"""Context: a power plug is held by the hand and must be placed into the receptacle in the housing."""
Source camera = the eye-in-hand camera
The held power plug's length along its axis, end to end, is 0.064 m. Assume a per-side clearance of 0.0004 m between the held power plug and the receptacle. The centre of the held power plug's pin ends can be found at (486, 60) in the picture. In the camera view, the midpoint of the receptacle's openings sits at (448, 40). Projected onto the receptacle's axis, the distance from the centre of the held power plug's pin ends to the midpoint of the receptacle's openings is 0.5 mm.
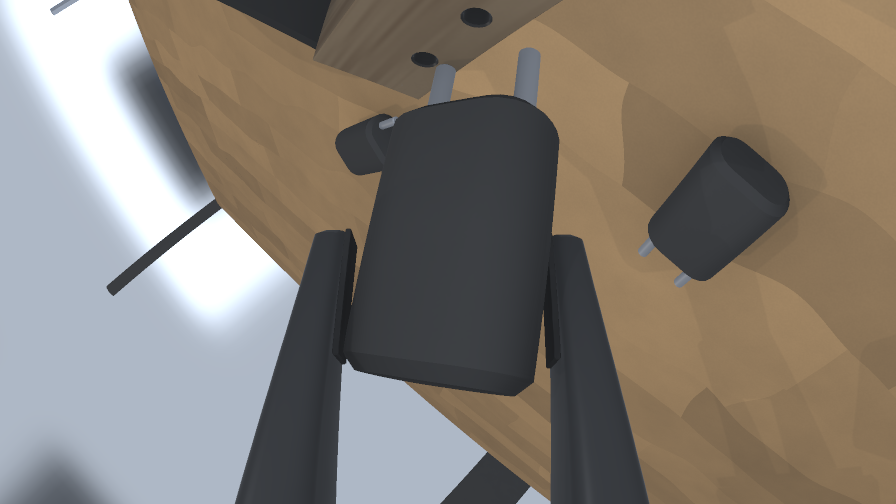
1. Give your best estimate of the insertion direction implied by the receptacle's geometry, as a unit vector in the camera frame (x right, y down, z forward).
[0.13, -0.97, 0.19]
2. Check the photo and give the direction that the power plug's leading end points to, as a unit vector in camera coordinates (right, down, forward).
[0.16, -0.94, 0.29]
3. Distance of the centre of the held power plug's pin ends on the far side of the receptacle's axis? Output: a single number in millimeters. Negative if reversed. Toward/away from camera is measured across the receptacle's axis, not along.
+4.9
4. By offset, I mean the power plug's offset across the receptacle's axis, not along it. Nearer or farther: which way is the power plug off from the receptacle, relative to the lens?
Farther
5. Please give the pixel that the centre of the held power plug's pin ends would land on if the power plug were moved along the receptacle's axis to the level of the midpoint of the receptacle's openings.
(486, 59)
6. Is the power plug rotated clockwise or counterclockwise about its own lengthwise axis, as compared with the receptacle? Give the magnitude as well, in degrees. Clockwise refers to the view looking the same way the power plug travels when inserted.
Clockwise, 28°
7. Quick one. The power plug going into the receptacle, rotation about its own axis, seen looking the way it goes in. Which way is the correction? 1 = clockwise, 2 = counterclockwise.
2
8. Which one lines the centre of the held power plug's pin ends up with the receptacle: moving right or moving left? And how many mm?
Left, 8.1 mm
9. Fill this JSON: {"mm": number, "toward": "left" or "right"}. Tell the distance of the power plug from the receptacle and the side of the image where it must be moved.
{"mm": 8.1, "toward": "left"}
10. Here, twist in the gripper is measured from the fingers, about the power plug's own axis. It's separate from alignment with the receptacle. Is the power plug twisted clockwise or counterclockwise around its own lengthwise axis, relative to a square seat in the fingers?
Counterclockwise
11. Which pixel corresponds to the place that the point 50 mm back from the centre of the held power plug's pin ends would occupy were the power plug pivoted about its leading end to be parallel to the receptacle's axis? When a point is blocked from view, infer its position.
(456, 305)
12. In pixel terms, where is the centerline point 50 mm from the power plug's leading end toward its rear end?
(446, 299)
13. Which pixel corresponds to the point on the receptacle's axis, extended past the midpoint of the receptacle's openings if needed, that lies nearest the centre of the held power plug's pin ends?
(448, 42)
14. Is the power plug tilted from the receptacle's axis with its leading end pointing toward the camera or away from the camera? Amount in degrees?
Away, 6°
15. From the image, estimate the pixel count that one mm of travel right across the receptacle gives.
5.1
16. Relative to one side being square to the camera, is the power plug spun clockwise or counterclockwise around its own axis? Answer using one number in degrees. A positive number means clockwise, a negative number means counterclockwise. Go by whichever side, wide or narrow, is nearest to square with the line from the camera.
-30
